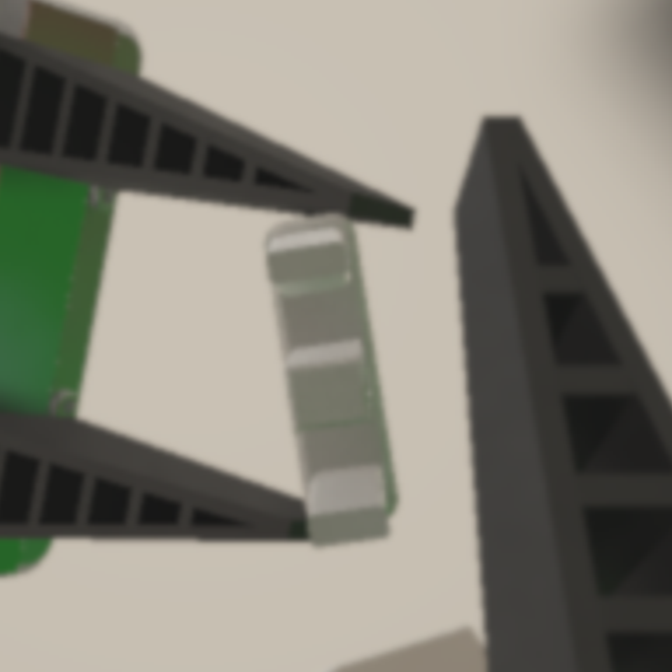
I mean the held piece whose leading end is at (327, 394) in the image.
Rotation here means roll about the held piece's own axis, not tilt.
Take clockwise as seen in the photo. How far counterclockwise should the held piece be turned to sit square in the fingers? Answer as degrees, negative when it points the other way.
-19

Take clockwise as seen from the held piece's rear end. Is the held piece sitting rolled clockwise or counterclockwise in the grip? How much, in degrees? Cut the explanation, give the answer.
19 degrees clockwise

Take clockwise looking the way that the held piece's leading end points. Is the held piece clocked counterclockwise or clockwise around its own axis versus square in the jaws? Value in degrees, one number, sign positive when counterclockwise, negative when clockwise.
-19

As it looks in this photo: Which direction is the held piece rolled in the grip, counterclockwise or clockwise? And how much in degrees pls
19 degrees counterclockwise
